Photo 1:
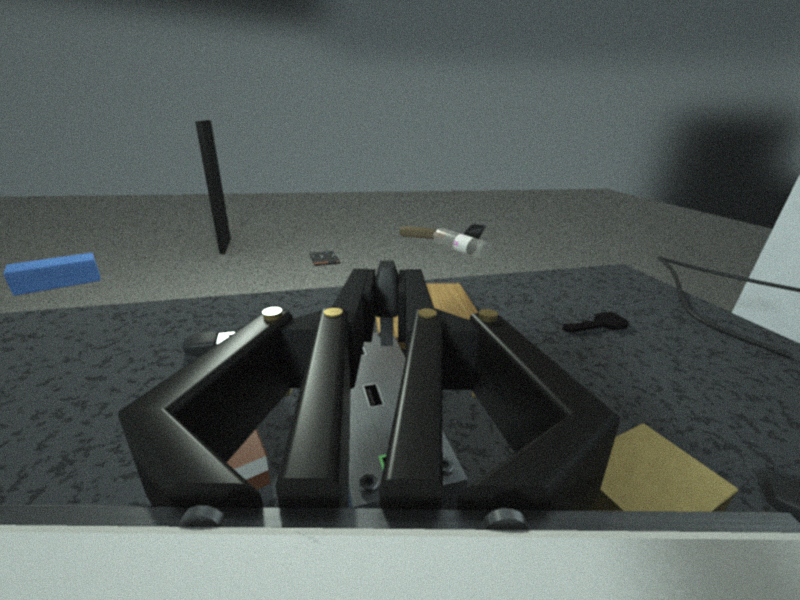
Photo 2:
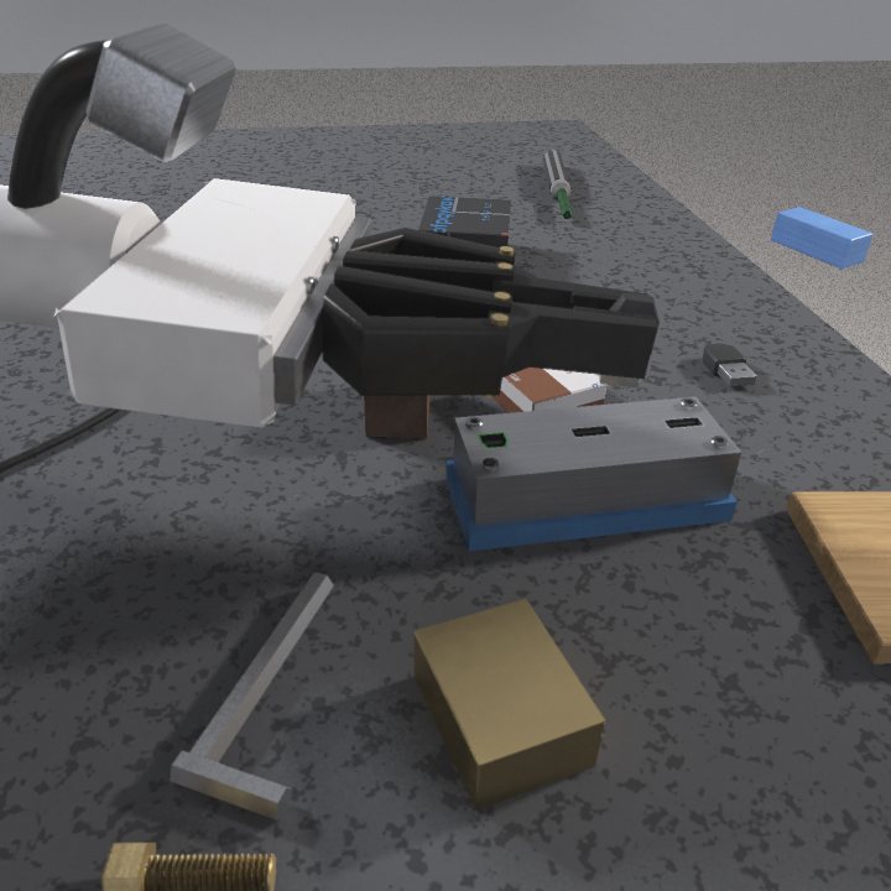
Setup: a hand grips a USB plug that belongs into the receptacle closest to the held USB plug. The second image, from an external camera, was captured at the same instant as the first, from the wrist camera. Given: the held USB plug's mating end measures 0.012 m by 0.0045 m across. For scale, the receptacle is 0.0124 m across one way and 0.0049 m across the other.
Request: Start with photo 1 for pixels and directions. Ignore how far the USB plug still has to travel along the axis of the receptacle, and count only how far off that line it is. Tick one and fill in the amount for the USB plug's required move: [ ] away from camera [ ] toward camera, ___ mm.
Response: Toward camera, 5.5 mm

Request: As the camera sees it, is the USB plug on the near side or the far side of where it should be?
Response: the far side

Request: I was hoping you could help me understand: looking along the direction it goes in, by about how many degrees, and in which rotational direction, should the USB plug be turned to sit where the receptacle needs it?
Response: 17° counterclockwise

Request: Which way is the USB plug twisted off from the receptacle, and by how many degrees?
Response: Clockwise, 17°

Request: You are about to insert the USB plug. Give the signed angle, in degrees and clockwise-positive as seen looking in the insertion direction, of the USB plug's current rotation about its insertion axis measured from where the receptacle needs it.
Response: +17°

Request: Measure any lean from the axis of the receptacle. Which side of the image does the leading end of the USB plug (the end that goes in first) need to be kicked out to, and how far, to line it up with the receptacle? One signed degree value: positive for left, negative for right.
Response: 2°

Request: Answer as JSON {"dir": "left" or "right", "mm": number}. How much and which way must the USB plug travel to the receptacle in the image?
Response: {"dir": "left", "mm": 5.0}

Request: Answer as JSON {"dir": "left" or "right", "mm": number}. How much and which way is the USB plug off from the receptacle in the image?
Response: {"dir": "right", "mm": 5.0}

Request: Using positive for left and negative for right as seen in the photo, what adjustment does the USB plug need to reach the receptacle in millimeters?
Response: +5.0 mm

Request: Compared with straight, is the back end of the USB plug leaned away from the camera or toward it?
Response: Away from the camera

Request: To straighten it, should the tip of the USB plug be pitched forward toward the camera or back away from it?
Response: The tip should be pitched back away from the camera.

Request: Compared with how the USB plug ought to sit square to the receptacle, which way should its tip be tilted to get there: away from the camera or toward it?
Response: Away from the camera
